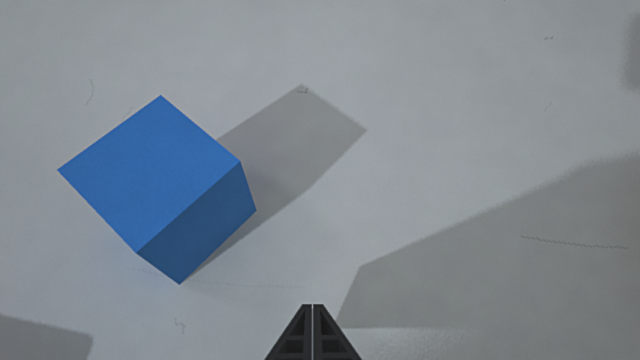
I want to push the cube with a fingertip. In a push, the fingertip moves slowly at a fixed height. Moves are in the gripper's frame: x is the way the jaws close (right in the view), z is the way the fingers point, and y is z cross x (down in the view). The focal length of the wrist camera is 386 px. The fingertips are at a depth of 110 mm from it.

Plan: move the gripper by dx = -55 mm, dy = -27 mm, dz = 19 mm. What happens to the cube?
It slides, and turns clockwise by about 40° (seen from above).

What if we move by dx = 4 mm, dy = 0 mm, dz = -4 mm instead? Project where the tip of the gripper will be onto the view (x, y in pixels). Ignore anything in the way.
(327, 335)

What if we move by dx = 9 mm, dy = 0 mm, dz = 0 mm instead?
(342, 327)
